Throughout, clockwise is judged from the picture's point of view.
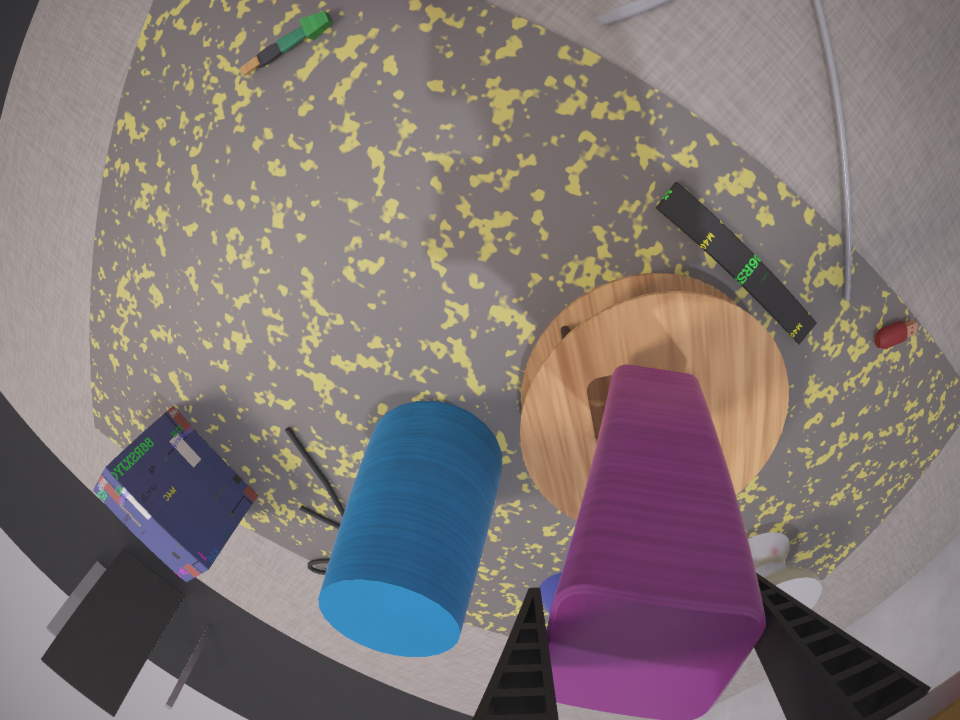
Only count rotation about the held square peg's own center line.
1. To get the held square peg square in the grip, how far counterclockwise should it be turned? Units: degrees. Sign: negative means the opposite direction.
5
